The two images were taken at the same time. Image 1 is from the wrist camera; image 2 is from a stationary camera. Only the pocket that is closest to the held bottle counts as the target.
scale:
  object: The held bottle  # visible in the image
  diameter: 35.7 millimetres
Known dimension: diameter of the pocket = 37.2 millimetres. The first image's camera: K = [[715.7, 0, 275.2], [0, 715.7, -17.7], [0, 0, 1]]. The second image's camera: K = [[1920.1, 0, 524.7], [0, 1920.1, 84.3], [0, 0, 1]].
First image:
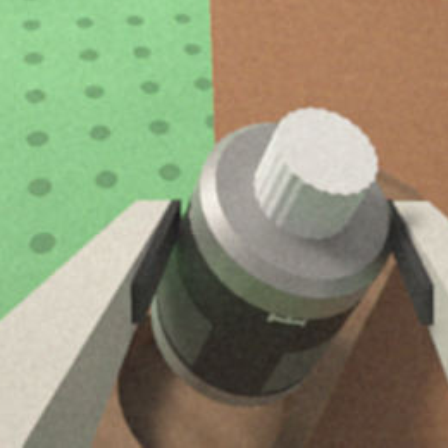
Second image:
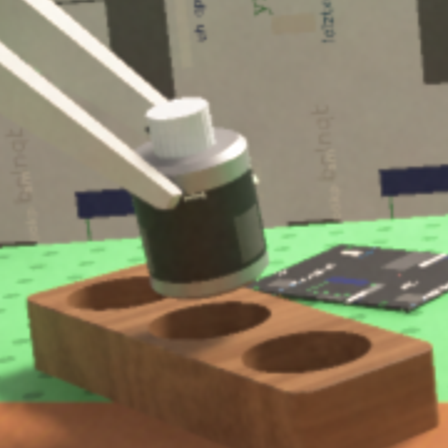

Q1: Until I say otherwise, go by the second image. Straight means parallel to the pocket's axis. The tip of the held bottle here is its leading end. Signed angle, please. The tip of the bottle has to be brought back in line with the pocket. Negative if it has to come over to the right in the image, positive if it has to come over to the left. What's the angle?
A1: 5°
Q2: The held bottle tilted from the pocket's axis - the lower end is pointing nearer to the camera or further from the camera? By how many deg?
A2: further, 6 degrees
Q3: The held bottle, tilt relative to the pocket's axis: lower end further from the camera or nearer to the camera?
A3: further
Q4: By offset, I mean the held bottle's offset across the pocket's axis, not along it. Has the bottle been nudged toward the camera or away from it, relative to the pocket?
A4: Toward it
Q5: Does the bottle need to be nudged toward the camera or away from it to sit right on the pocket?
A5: Away from it
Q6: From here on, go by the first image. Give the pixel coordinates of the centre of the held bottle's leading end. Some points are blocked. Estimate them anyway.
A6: (235, 318)
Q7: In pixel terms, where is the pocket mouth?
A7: (207, 375)
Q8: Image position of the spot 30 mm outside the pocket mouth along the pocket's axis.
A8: (226, 293)
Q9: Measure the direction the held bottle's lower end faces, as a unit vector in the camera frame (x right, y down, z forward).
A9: [-0.31, 0.78, 0.55]
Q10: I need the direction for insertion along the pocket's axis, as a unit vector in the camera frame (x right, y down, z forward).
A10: [-0.18, 0.82, 0.55]
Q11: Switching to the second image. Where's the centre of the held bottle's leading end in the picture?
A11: (211, 277)
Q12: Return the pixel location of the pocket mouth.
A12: (209, 320)
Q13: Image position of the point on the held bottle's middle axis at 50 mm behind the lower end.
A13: (179, 120)
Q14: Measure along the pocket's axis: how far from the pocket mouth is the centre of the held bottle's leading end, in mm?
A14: 15 mm
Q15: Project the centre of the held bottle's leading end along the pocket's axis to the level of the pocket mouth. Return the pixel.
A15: (217, 324)
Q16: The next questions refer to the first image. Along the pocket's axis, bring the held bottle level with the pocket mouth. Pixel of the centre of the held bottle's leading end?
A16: (225, 357)
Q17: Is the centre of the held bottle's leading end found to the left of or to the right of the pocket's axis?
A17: right
